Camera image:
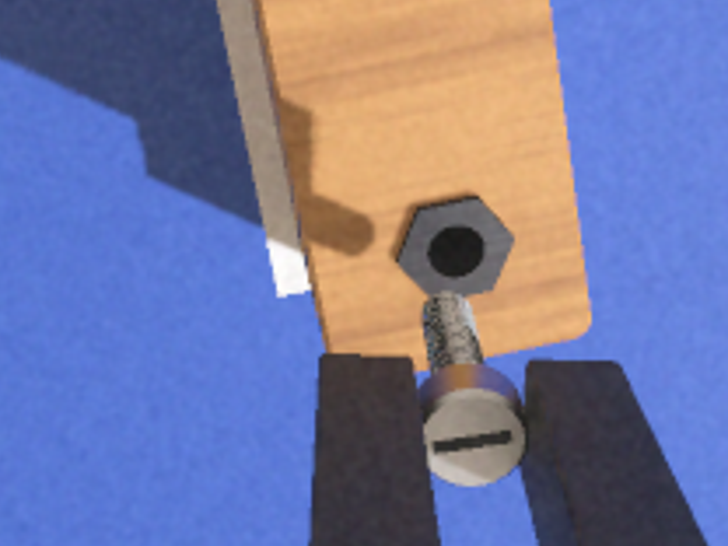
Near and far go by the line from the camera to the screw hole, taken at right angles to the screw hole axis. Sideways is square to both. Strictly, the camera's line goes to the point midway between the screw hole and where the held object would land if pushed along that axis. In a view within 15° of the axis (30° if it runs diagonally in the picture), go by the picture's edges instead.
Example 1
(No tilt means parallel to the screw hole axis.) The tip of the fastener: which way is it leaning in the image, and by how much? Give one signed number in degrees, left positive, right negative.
-5.5°
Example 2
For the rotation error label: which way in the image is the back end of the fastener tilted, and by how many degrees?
Left, 5.5°
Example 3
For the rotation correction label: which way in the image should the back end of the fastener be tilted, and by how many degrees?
Right, 5.5°
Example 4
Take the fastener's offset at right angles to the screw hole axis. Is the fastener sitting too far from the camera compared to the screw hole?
Yes
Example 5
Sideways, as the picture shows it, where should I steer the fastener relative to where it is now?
Further right
